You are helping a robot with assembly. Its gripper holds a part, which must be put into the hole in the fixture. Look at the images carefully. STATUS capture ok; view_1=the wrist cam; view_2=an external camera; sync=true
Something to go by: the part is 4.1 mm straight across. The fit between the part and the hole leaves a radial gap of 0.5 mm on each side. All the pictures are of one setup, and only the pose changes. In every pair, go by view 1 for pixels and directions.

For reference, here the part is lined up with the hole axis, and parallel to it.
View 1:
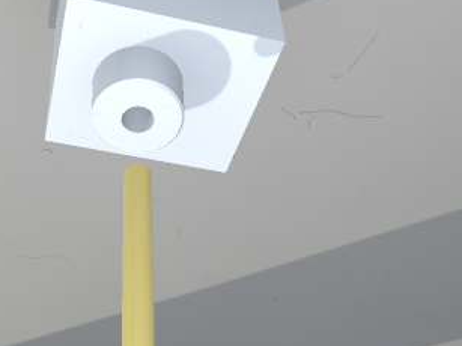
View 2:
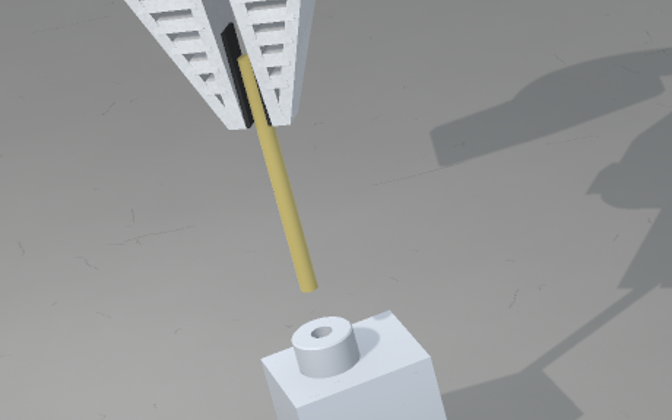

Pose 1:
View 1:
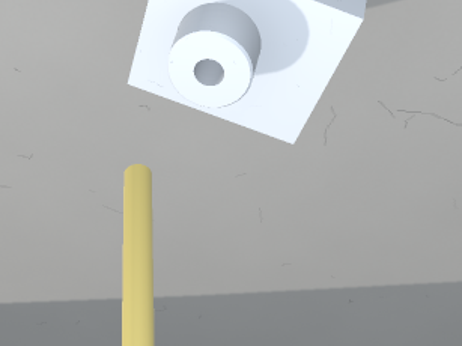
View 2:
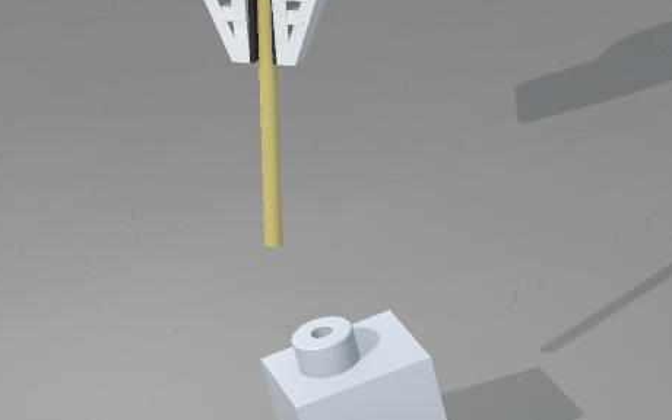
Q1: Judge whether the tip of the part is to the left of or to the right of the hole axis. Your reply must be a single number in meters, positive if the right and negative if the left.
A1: -0.0055

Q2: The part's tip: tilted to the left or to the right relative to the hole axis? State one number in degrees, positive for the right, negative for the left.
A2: -14

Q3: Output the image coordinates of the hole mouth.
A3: (209, 72)

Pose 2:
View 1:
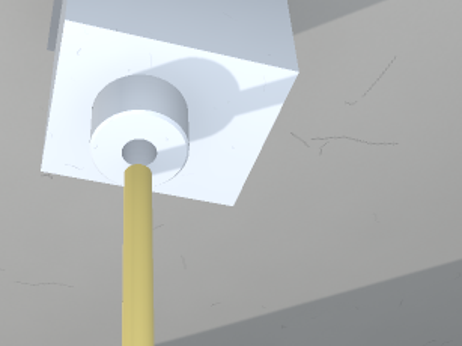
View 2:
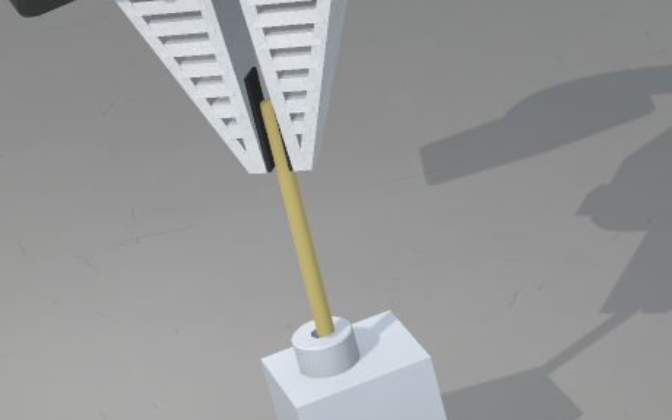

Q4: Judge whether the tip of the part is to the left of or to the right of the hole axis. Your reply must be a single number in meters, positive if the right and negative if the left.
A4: -0.0001

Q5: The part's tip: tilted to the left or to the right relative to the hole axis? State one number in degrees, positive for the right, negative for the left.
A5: -1

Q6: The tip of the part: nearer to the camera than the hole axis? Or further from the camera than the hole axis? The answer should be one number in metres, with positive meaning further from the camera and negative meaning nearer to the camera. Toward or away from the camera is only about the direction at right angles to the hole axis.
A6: 0.0029

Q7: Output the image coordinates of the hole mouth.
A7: (139, 152)

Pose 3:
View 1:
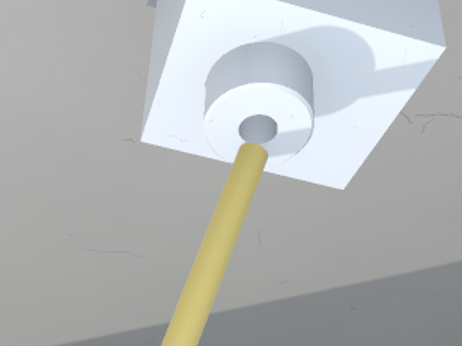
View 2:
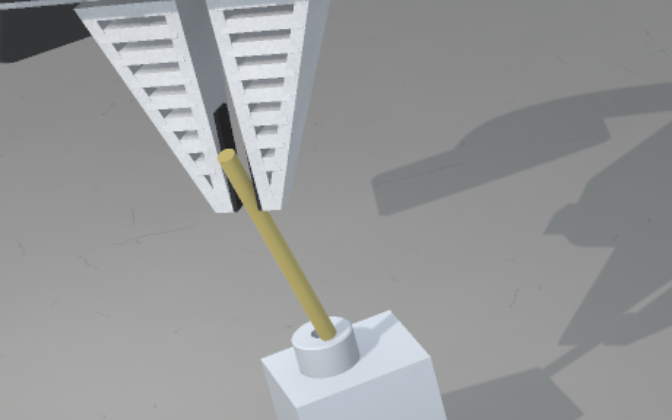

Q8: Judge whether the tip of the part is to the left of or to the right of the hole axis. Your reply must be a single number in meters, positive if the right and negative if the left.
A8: -0.0006

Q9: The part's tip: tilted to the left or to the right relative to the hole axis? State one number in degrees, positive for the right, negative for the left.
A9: 17

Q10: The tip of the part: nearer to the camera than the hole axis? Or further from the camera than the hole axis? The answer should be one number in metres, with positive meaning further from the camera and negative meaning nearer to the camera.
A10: 0.0034

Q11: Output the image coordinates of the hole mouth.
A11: (258, 129)

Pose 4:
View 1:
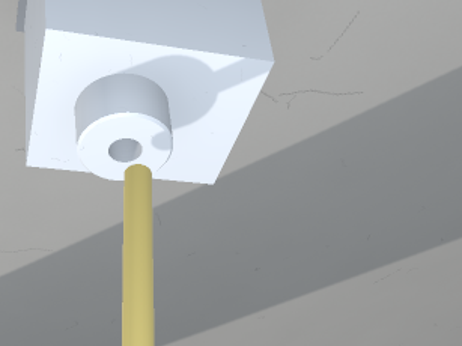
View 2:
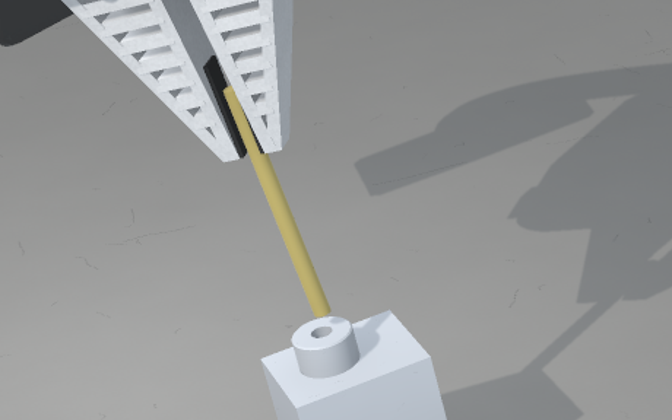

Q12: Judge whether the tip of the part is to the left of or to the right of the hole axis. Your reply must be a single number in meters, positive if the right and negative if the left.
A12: 0.0015

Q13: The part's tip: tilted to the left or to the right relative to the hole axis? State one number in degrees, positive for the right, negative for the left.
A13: 4

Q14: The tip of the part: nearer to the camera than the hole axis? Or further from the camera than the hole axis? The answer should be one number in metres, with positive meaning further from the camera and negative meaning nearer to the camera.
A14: 0.0003

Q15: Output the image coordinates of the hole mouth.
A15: (125, 150)

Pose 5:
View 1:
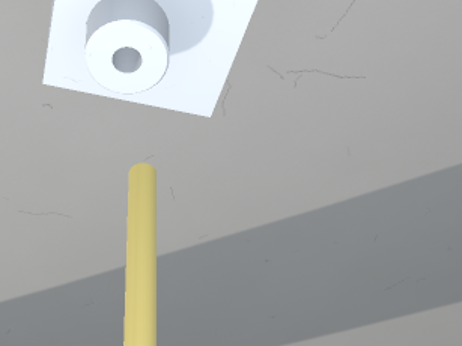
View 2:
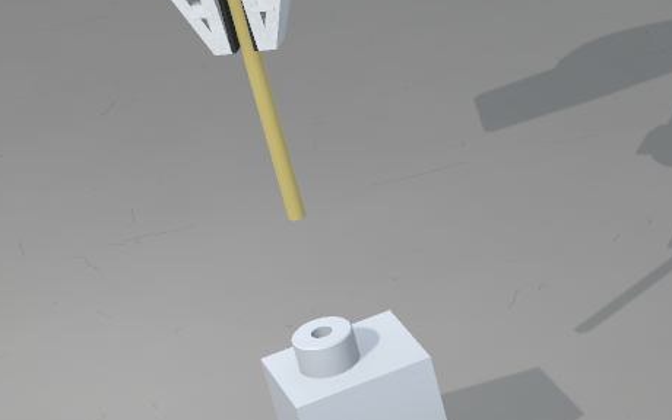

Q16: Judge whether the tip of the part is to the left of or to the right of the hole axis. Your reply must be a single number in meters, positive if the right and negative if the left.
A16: 0.0028

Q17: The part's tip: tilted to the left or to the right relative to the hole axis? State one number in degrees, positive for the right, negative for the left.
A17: 0

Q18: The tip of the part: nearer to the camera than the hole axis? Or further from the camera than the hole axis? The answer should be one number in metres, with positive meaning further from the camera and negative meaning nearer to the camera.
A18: -0.0023

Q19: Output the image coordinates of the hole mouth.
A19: (127, 60)
